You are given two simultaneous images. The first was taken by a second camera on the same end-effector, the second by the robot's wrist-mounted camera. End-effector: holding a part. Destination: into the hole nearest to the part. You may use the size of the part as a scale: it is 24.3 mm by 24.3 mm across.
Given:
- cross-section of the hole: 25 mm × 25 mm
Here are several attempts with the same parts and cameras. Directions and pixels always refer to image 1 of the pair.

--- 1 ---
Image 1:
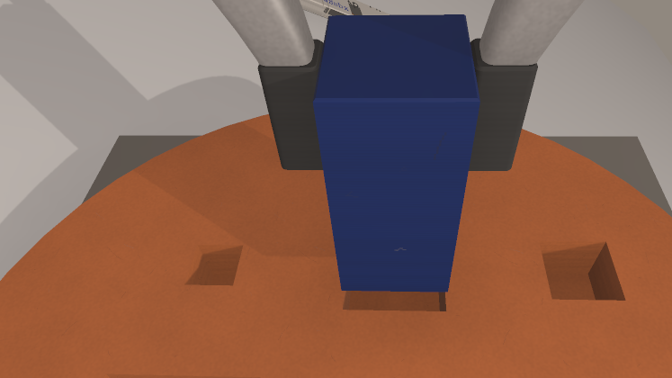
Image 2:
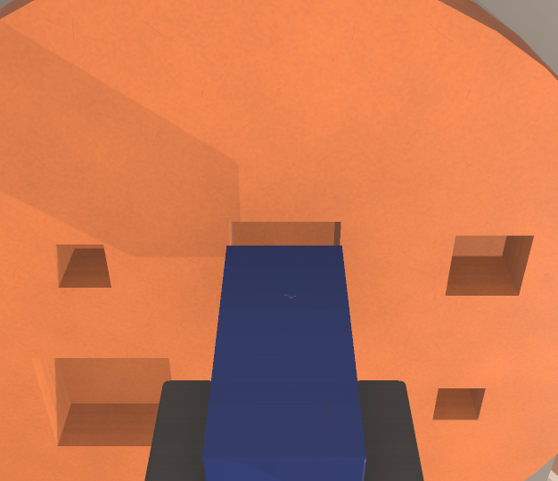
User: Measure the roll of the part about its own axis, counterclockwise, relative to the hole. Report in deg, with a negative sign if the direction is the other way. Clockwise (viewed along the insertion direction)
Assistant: 0

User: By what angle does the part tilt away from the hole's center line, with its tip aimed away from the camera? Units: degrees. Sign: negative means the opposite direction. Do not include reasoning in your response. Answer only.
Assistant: 0
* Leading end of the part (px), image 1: x=394, y=248
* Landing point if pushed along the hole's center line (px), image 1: x=394, y=266
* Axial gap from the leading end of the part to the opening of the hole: 8.0 mm

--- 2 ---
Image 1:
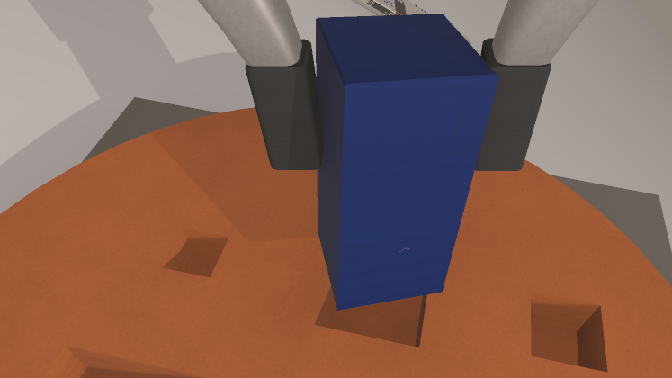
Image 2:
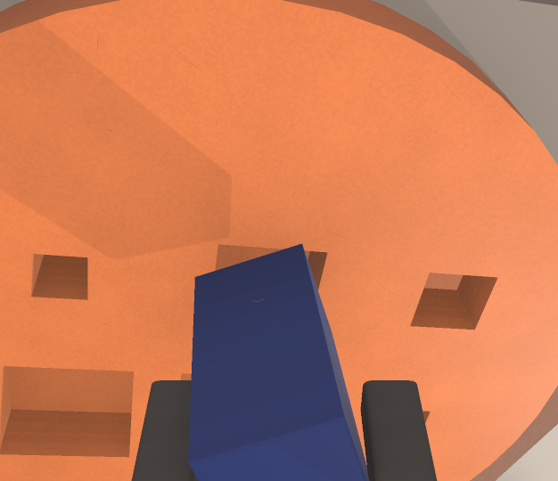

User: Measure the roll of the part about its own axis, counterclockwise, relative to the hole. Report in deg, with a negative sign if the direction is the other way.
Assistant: 25

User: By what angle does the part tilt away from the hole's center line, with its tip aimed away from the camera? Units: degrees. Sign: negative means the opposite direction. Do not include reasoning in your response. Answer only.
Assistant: -8
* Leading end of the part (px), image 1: x=376, y=261
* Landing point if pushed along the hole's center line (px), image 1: x=374, y=278
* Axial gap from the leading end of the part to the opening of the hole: 8.1 mm

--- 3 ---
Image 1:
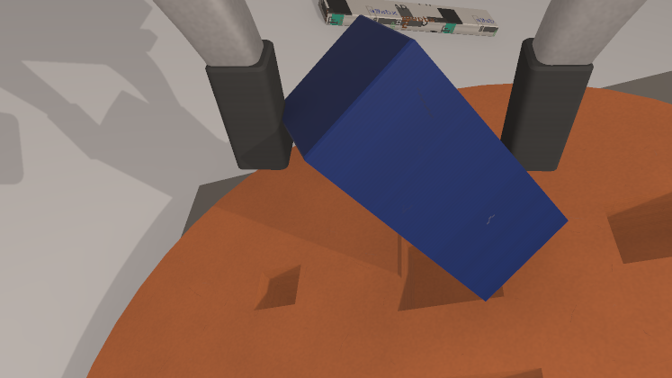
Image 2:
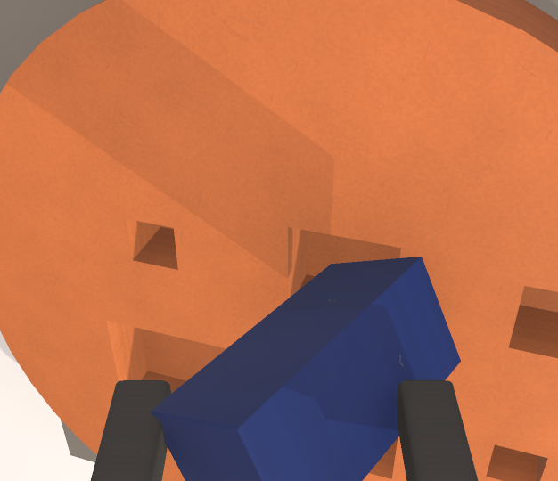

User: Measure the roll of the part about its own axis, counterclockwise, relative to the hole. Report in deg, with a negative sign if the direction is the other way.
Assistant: 29

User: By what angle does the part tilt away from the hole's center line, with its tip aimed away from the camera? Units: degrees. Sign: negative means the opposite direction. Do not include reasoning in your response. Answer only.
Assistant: -4
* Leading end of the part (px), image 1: x=496, y=233
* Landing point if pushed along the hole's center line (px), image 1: x=500, y=247
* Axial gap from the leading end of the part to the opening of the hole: 6.1 mm

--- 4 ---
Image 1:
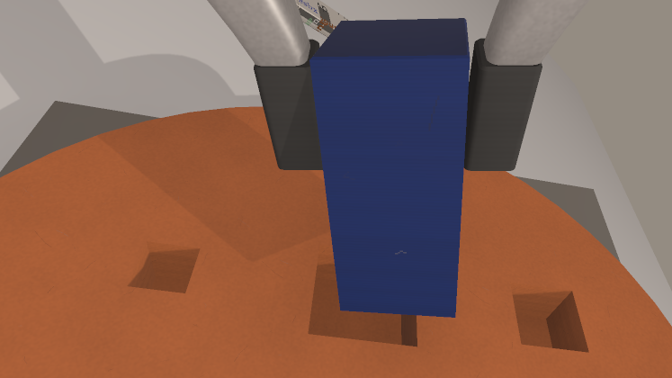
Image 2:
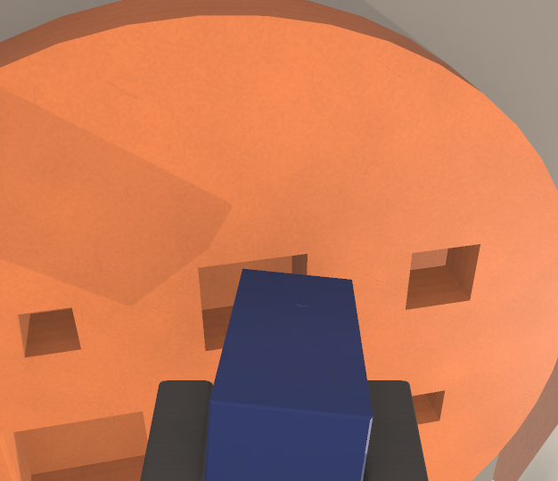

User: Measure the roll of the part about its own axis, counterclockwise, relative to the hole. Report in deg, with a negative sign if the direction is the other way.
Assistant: -7

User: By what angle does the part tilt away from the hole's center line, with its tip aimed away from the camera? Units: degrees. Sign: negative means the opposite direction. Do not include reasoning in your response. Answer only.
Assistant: -11
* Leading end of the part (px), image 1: x=402, y=276
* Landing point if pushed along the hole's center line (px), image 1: x=393, y=296
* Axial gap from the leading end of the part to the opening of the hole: 8.5 mm

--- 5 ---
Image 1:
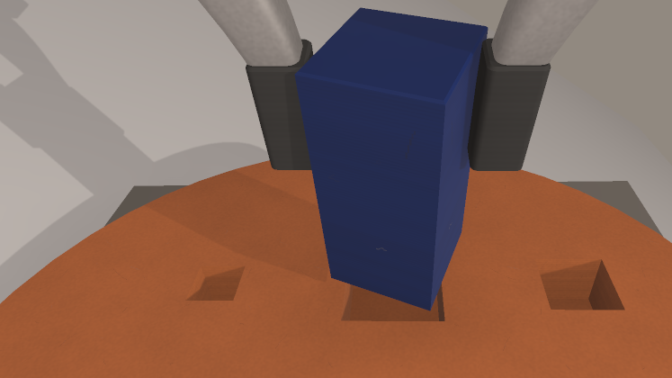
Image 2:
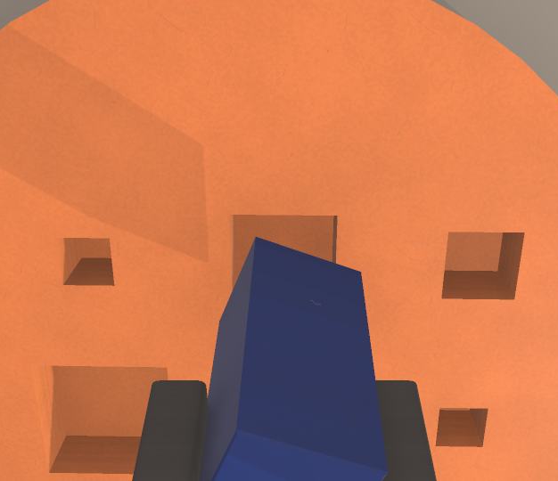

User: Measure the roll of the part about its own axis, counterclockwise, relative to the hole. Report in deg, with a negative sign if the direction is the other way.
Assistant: -21

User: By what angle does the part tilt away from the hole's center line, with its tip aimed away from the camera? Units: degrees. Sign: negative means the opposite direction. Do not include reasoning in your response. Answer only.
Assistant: 8
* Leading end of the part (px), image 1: x=398, y=255
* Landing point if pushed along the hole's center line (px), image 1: x=399, y=289
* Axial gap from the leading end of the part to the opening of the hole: 11.8 mm

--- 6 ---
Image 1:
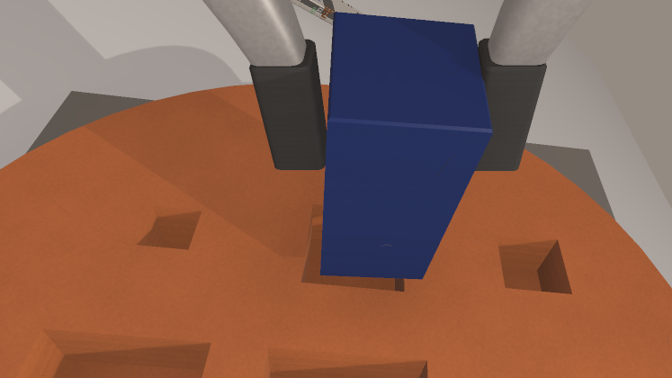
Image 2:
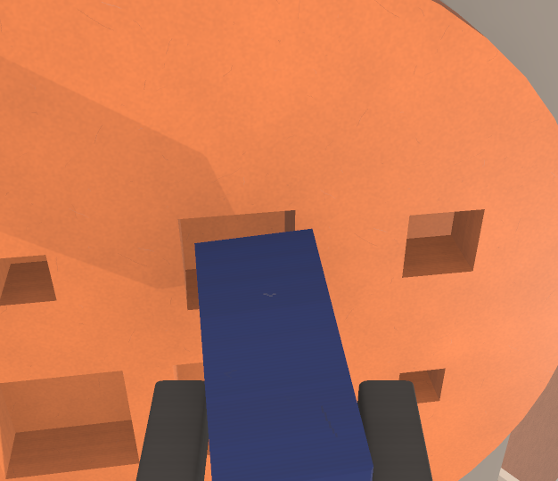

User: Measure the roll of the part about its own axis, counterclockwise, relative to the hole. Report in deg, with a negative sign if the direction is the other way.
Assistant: 3

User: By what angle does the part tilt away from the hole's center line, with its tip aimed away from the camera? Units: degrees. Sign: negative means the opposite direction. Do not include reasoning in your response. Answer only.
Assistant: 9
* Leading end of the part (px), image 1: x=371, y=233
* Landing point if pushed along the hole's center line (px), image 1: x=369, y=246
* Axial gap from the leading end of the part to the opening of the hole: 5.6 mm
